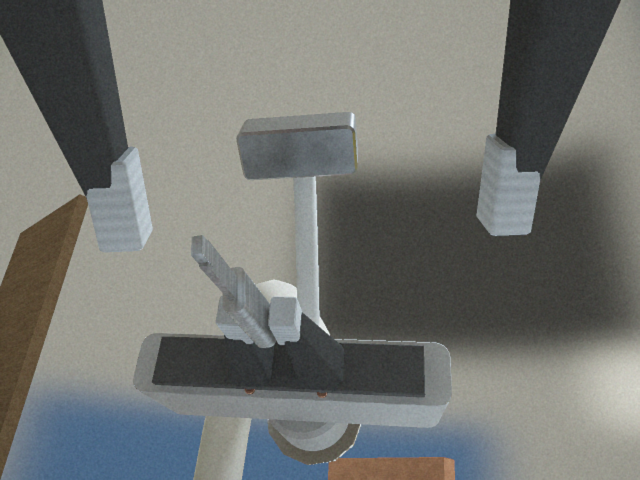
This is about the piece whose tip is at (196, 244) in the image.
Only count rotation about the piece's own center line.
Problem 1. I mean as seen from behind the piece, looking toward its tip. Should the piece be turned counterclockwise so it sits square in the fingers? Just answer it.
yes
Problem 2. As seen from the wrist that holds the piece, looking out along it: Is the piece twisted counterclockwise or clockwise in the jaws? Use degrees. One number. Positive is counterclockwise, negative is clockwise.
-8.2
